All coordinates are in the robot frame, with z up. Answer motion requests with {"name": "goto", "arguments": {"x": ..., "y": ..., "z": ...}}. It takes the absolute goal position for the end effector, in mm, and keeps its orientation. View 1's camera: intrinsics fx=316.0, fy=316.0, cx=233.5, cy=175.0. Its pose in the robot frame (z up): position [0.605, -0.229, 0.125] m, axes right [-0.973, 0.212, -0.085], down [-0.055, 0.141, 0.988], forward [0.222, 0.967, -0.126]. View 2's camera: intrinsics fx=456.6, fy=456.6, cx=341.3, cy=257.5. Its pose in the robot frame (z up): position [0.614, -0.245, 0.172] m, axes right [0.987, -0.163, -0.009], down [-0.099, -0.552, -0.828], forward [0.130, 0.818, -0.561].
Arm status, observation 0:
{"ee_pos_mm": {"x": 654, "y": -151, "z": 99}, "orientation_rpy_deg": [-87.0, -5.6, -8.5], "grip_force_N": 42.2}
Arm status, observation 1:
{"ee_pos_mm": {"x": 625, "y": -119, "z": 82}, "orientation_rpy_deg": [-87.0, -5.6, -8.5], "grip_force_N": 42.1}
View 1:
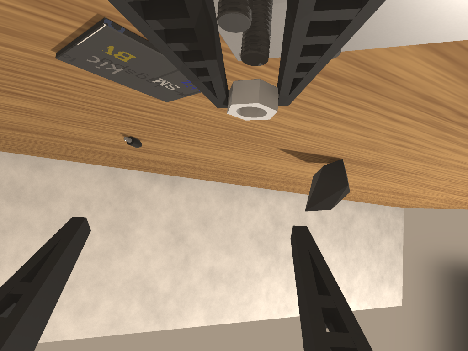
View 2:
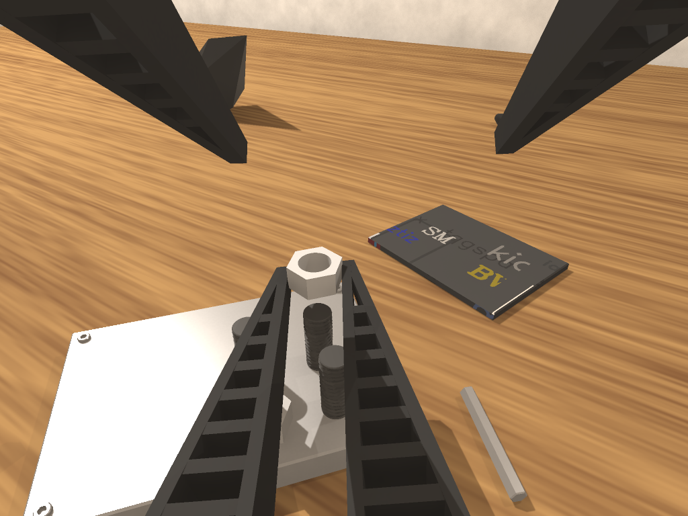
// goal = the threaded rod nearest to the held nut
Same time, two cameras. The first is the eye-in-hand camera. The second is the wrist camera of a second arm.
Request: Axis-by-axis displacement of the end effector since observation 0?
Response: {"x": -29, "y": 32, "z": -17}
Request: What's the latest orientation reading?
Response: [-87.0, -5.6, -8.5]
